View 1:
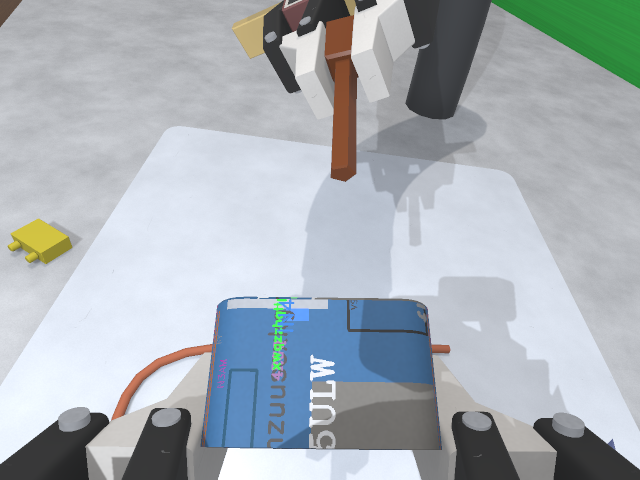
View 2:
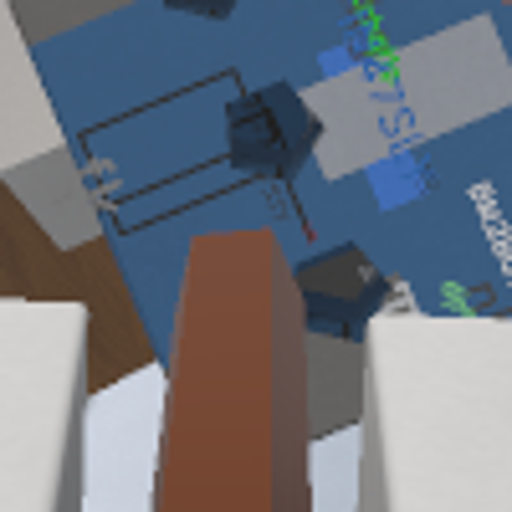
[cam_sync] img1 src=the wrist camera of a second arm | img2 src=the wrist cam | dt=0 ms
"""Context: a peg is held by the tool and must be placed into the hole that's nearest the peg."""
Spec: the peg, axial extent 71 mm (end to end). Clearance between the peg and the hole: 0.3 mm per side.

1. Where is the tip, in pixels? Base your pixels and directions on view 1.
[342, 174]
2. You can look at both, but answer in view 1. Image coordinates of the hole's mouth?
[335, 338]
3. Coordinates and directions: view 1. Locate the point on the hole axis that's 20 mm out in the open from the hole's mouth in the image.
[335, 264]
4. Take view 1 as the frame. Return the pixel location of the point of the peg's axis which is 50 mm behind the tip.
[344, 65]
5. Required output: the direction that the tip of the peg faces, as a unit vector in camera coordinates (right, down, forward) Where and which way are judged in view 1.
[-0.05, 0.86, -0.51]
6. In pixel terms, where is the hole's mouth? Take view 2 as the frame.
[272, 132]
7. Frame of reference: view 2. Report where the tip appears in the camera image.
[237, 282]
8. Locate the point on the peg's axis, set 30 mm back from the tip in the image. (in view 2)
[227, 484]
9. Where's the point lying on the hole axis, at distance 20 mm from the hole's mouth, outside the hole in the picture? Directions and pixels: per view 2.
[272, 178]
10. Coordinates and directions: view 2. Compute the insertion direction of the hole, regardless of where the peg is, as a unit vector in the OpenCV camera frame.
[0.01, 0.00, 1.00]
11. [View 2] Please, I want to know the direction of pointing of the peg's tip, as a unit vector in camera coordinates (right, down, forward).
[0.01, -0.09, 1.00]
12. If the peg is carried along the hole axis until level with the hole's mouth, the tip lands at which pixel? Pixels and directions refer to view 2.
[247, 141]
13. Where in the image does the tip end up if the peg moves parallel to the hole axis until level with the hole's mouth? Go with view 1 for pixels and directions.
[344, 338]
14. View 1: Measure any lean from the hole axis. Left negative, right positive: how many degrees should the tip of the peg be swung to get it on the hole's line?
2°
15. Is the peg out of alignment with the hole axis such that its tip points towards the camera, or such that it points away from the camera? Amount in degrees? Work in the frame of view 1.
towards, 5°
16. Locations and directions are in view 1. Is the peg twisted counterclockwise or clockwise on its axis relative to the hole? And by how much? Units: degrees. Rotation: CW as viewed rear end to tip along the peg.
clockwise, 17°
